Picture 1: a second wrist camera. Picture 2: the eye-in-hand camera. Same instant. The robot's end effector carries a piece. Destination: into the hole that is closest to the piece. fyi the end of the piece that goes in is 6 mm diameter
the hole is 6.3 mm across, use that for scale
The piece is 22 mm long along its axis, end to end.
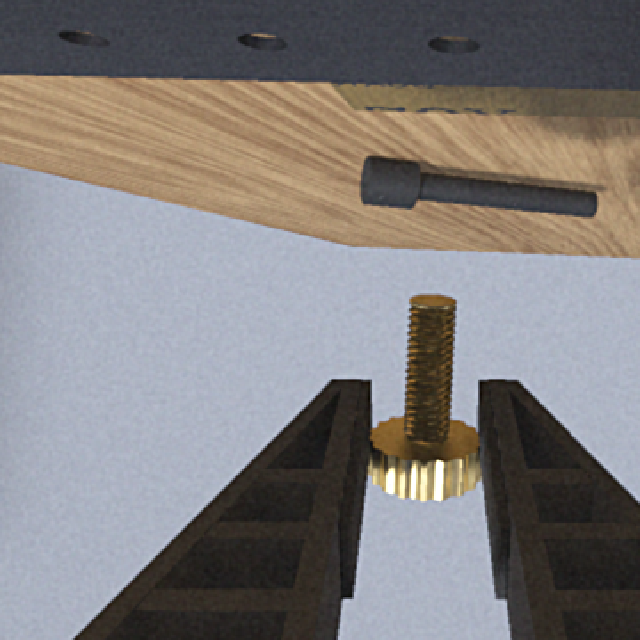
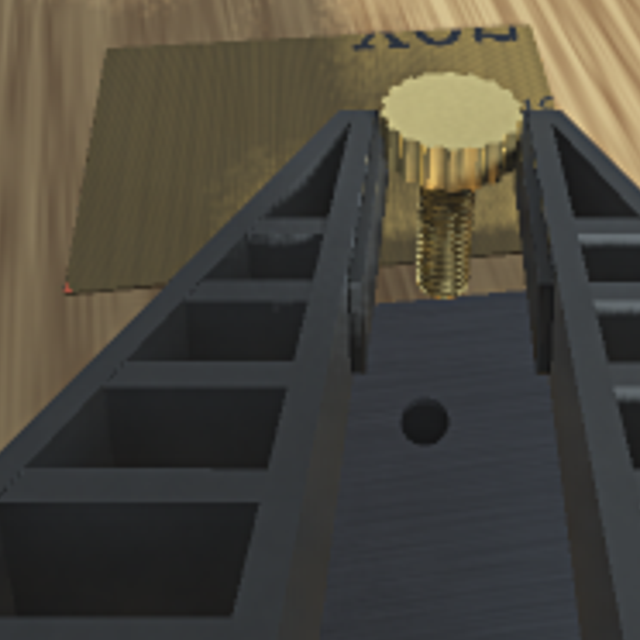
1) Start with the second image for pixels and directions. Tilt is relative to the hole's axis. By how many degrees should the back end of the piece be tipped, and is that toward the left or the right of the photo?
2°, toward the right.

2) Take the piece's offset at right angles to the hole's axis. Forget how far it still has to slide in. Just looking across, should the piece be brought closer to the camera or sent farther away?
closer

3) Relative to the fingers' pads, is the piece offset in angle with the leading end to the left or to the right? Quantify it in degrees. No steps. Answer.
3° left

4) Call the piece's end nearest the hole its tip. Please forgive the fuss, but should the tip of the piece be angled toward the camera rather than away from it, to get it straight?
No

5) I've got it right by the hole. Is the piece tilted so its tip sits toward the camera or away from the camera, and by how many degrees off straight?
Tip toward the camera, 16°
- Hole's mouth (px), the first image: [453, 45]
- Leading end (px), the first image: [433, 299]
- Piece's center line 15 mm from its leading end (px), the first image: [427, 416]
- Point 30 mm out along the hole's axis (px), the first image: [438, 294]
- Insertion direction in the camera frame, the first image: [0.06, -1.00, 0.05]
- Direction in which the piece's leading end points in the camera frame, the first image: [0.05, -0.97, -0.22]
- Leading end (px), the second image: [442, 281]
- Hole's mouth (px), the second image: [424, 421]
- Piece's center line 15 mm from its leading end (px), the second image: [448, 169]
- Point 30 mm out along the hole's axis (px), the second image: [437, 294]
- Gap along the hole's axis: 3.1 cm
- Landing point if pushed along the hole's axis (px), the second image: [429, 411]
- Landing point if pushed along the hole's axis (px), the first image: [449, 48]

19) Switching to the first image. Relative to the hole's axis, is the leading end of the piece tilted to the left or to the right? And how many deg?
1° left

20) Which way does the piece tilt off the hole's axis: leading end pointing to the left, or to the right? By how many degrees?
1° left
